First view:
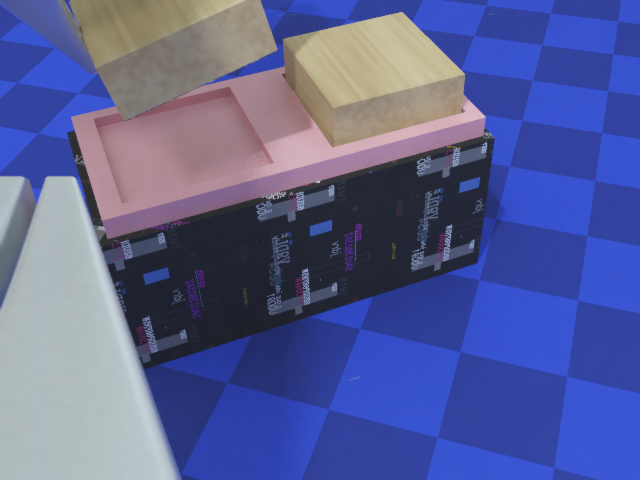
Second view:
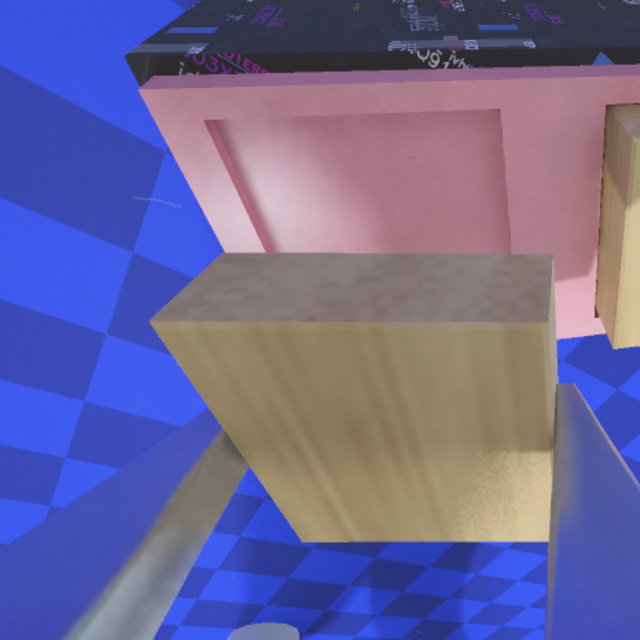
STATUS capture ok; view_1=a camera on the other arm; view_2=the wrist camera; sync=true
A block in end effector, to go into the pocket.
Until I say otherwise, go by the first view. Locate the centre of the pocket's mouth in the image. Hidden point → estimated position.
(180, 140)

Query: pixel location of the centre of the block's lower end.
(181, 52)

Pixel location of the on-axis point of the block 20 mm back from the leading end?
(158, 1)

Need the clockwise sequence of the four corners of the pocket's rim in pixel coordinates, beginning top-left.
(93, 118), (229, 86), (274, 162), (121, 203)

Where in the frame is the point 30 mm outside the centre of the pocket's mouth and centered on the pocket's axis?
(167, 72)

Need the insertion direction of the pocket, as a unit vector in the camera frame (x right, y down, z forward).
[0.03, 0.73, 0.68]

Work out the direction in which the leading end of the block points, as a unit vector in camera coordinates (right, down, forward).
[0.26, 0.69, 0.68]

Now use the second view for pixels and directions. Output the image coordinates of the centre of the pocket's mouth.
(394, 245)

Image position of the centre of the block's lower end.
(424, 377)

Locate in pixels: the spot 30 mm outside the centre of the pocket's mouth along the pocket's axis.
(391, 318)

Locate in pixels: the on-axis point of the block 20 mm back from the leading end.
(400, 449)

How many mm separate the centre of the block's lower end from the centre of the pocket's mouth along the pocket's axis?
40.9 mm

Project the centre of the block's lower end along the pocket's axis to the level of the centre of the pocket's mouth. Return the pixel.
(421, 271)

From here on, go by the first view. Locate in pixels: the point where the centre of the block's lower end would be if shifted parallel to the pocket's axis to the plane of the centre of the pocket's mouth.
(197, 147)

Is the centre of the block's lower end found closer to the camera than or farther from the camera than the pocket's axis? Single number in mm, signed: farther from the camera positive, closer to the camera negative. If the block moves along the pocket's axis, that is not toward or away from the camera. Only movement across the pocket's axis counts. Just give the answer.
-6.7

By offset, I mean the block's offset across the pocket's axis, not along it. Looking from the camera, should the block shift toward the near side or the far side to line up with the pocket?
Far side

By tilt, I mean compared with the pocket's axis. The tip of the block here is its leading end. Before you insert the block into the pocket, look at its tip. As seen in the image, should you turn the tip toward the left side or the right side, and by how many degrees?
The left side, 13 degrees

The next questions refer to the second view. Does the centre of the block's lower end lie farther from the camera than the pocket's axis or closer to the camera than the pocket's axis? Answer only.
farther

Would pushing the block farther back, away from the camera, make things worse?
Yes
